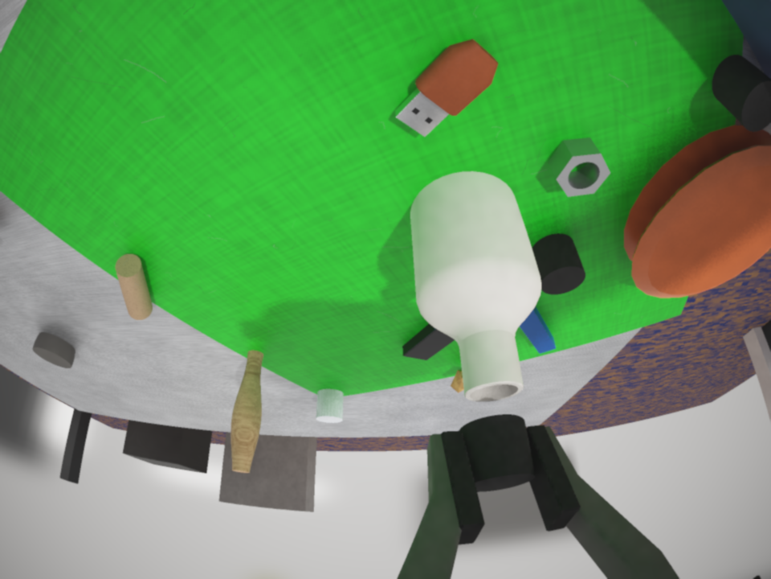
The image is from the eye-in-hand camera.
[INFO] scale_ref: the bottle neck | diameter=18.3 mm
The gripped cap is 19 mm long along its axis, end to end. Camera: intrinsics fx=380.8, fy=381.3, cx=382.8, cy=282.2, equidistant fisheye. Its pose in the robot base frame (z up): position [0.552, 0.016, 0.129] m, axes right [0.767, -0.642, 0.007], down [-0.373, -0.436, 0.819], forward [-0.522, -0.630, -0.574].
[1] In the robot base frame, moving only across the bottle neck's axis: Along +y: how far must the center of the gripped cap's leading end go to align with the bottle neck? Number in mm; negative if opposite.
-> +10.1
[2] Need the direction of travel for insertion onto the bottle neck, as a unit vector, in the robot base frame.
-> [0.00, 0.00, -1.00]
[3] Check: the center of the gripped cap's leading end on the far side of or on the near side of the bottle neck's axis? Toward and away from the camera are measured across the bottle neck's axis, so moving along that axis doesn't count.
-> Far side
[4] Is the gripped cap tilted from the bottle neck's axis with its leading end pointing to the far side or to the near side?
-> Far side
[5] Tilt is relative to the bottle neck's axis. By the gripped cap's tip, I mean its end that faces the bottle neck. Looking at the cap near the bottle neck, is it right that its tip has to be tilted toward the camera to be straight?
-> Yes
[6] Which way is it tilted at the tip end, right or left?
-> left
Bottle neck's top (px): [494, 393]
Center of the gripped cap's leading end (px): [491, 427]
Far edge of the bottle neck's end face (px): [495, 401]
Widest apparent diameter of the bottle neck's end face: 60 px
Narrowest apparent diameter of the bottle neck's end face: 18 px
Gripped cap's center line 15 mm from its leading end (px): [498, 470]
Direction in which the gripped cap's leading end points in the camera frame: [-0.01, -0.73, 0.68]
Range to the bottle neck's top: 11.8 cm
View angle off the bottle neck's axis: 73°
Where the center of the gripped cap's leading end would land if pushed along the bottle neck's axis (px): [489, 404]
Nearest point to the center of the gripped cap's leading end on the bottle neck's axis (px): [497, 418]
